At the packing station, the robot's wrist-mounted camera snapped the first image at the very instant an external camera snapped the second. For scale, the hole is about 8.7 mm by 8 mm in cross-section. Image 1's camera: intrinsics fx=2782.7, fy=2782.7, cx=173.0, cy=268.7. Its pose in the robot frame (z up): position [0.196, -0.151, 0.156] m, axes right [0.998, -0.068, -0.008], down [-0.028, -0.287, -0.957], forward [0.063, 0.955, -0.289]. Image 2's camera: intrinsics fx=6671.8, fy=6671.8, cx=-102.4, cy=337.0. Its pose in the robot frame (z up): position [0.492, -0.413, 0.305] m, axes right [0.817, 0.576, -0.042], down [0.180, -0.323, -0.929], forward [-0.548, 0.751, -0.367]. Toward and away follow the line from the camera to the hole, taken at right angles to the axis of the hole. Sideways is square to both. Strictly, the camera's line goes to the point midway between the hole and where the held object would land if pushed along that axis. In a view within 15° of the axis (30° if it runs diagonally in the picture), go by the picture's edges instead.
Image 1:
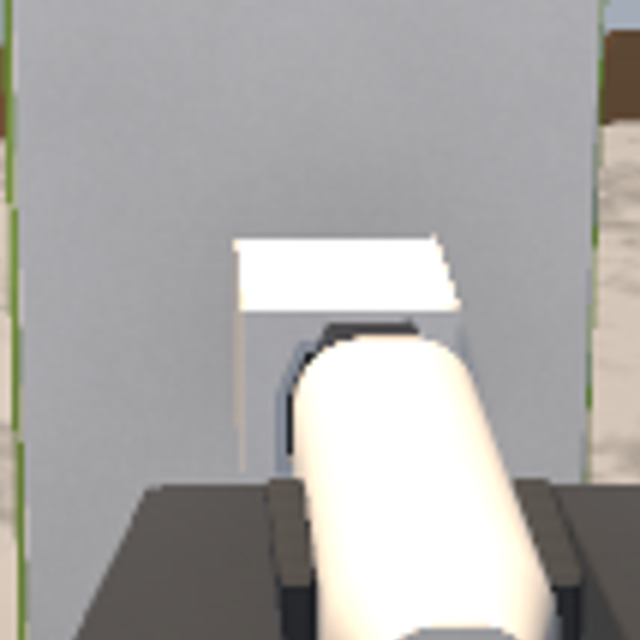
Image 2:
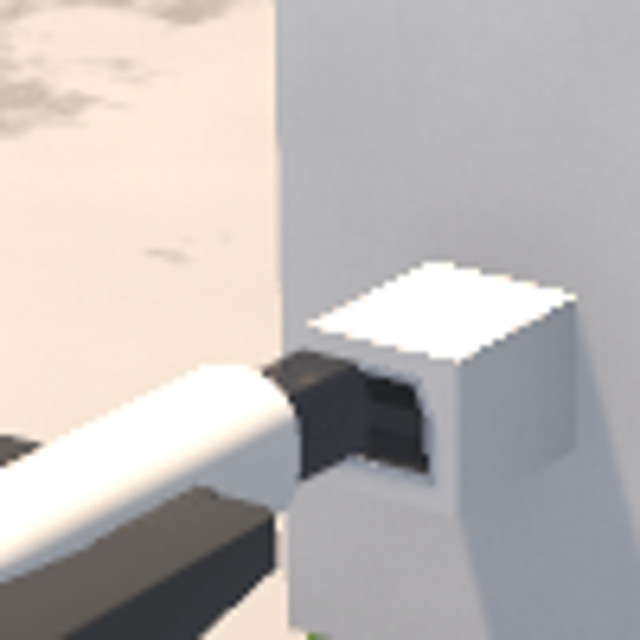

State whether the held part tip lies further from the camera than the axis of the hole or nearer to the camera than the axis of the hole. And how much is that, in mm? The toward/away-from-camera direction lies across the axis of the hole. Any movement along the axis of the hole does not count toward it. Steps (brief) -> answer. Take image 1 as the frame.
Image 1: tip at (369, 373), hole at (349, 407)
Image 2: tip at (331, 395), hole at (384, 420)
Let g be the gap along the axis, d the offset away from image 1's camera, and s the offset to the right in image 1
s ≈ 1.7 mm
In image 1 it looks -2.0 mm out along the axis: 0.34 g + 0.94 d - 0.01 s = -2.0
In image 2 it looks 2.8 mm out along the axis: 0.66 g + 0.31 d - 0.69 s = 2.8
Solving: g = 8.4 mm, d = -5.2 mm
Answer: 5.2 mm nearer
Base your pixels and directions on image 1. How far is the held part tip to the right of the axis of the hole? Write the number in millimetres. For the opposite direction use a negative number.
1.7
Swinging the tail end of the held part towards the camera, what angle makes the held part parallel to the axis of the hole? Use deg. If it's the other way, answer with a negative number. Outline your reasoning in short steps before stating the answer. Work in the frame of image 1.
Tip at (369, 373)
30 mm back along its center line: (411, 539)
If it were straight, that would be at (405, 550)
The difference has a component of 10.2 px nearer to the camera
At about 16.81 px/mm, that's 10.2 / 16.81 = 0.6 mm
Its tail end leans asin(0.6 / 30) = 1° that way, so its tip points further from the camera
Answer: -1
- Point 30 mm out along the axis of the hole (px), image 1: (380, 579)
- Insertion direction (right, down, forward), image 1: [0.00, -0.29, 0.96]
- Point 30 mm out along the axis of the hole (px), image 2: (169, 539)
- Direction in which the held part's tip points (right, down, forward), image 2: [0.62, -0.29, 0.73]
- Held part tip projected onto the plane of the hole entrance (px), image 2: (390, 363)
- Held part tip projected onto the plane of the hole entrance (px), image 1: (360, 333)
